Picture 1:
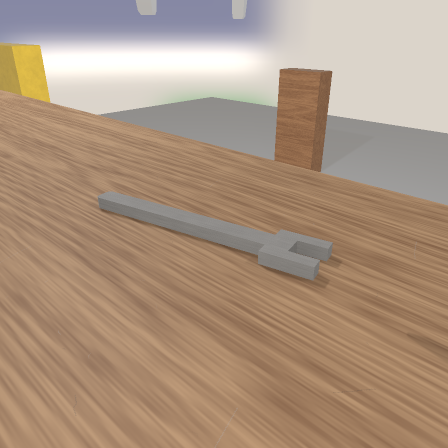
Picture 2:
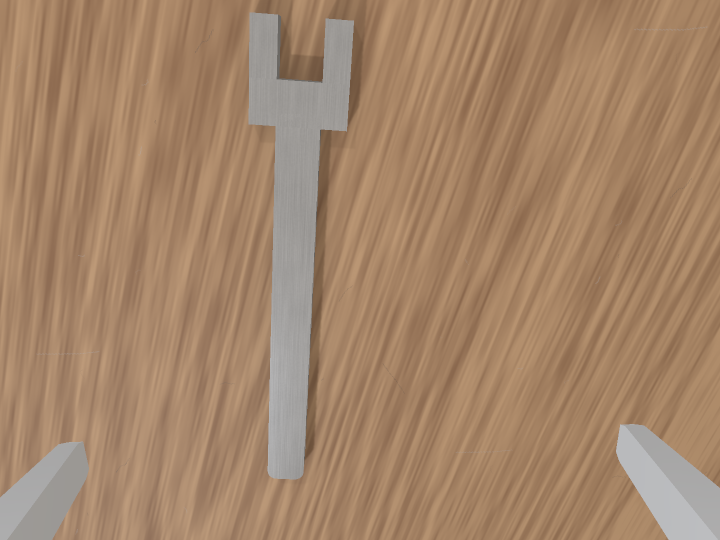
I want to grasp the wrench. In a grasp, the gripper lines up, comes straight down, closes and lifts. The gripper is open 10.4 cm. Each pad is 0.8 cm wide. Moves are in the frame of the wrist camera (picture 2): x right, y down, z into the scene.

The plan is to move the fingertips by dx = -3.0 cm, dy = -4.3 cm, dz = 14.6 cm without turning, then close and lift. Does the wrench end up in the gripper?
Yes

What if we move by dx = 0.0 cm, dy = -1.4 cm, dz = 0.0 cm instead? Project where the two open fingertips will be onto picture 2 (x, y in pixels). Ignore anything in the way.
(86, 384) and (618, 368)

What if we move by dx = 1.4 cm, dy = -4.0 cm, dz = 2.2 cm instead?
(190, 250) and (636, 238)
